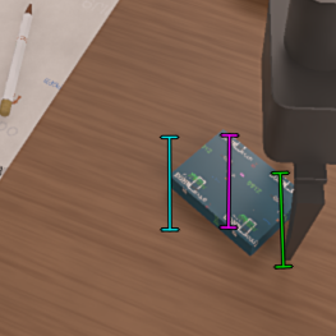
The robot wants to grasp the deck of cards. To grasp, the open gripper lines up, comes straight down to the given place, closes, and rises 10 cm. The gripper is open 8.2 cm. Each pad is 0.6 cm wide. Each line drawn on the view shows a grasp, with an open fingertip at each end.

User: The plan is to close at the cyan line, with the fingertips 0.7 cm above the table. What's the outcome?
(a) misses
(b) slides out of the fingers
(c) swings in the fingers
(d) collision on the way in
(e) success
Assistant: b
